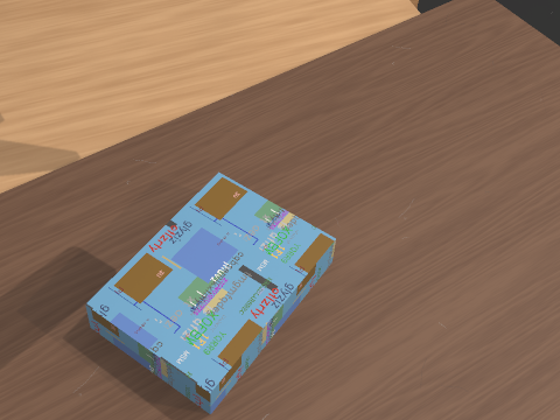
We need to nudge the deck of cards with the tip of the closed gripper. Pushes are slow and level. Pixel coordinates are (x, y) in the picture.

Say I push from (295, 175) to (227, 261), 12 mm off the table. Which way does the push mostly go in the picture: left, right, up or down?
down

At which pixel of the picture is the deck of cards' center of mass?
(215, 282)

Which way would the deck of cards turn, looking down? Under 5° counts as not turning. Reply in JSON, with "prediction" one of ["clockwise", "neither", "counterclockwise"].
{"prediction": "neither"}
